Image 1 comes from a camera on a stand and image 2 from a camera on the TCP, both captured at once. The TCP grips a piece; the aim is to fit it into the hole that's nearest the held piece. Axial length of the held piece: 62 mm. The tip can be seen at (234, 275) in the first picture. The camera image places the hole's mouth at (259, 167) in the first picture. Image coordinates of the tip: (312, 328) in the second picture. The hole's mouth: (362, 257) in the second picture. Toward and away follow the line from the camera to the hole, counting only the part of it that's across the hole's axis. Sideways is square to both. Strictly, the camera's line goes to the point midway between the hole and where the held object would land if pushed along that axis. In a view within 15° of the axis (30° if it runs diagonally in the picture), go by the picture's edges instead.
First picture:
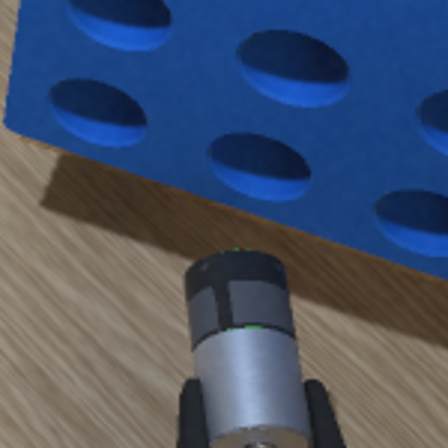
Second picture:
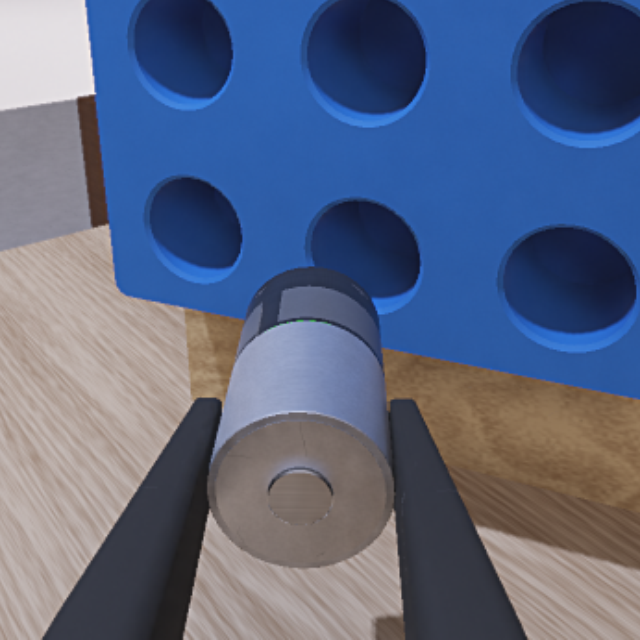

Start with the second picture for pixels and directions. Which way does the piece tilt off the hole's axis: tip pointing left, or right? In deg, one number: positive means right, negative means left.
-17
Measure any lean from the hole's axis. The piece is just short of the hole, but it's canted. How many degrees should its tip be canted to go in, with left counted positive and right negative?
-17°
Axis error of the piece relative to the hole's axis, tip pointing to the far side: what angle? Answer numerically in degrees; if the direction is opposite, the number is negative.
15
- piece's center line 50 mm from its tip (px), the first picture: (254, 416)
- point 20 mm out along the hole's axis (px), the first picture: (243, 214)
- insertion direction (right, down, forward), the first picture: [0.38, -0.73, 0.57]
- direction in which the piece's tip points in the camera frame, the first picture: [0.01, -0.78, 0.63]
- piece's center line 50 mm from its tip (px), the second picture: (303, 454)
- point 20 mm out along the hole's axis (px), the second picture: (336, 285)
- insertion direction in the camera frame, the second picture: [0.40, -0.32, 0.86]
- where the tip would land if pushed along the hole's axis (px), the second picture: (372, 260)
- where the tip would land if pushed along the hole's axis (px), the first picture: (267, 171)
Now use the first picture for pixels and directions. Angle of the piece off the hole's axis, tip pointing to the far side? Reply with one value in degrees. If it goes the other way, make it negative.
1
